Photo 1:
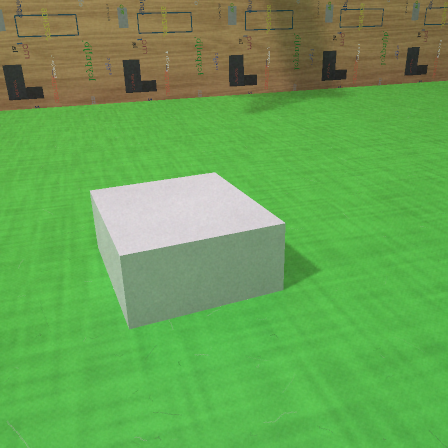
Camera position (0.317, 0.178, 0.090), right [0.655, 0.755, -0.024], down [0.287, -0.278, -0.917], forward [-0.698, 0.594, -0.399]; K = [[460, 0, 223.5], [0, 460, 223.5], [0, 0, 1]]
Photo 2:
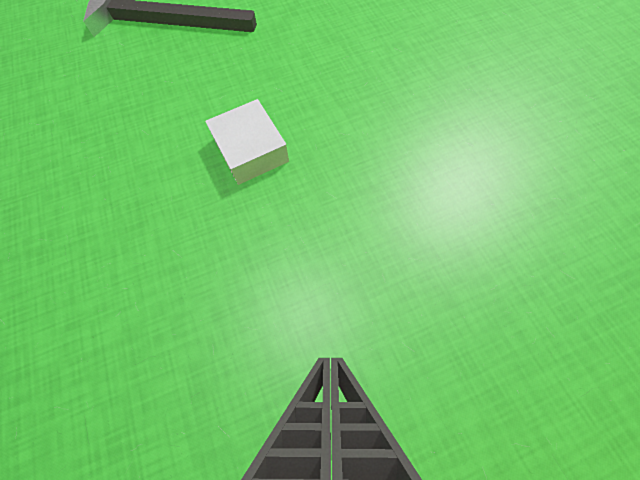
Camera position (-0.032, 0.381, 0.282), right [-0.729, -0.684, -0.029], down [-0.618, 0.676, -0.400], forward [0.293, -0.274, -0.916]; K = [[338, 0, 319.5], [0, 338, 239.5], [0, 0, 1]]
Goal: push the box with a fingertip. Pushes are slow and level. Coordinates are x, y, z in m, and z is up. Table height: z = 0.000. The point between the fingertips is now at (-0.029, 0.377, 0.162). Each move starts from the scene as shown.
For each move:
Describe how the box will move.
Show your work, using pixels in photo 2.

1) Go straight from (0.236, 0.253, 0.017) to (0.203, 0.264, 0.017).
Center of mass: (248, 141)
Path: (224, 100) to (237, 122)
The line of the push goes through the center of mass.
That leaves almost no lever to turn it.
Answer: It slides along with almost no turn.

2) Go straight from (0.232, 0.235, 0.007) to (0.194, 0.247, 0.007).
Center of mass: (248, 141)
Path: (242, 100) to (257, 124)
Looking along the push, its line passes 0.019 m left of the center of mass.
Pushing on the left turns it clockwise.
Answer: It slides, and turns clockwise by about 30° (seen from above).

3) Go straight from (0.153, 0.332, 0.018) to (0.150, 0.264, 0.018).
Center of mass: (248, 141)
Path: (217, 193) to (272, 150)
Looking along the push, its line passes 0.030 m right of the center of mass.
Pushing on the right turns it counterclockwise.
Answer: It slides, and turns counterclockwise by about 10° (seen from above).

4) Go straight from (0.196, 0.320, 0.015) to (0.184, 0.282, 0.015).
Center of mass: (248, 141)
Path: (199, 161) to (237, 145)
The line of the push goes through the center of mass.
That leaves almost no lever to turn it.
Answer: It slides along with almost no turn.

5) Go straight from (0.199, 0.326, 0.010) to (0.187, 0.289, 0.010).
Center of mass: (248, 141)
Path: (194, 167) to (231, 151)
The line of the push goes through the center of mass.
That leaves almost no lever to turn it.
Answer: It slides along with almost no turn.

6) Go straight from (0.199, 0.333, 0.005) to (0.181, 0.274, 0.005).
Center of mass: (248, 141)
Path: (191, 174) to (247, 148)
The line of the push goes through the center of mass.
That leaves almost no lever to turn it.
Answer: It slides along with almost no turn.
